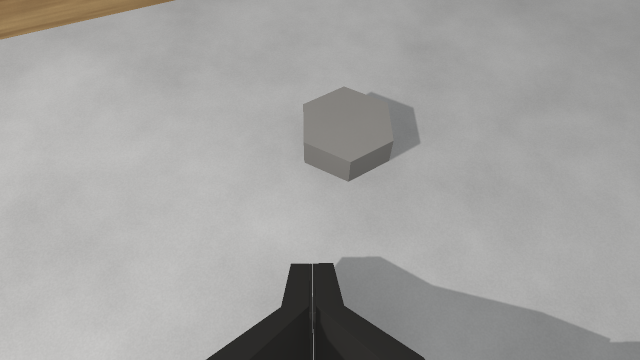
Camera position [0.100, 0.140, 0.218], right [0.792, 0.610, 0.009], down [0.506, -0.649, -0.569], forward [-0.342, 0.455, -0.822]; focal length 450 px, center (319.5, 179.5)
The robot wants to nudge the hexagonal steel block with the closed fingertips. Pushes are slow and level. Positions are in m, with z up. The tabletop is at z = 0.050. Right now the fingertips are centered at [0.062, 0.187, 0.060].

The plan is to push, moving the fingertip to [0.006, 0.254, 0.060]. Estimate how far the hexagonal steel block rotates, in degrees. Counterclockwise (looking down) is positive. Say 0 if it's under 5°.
-44
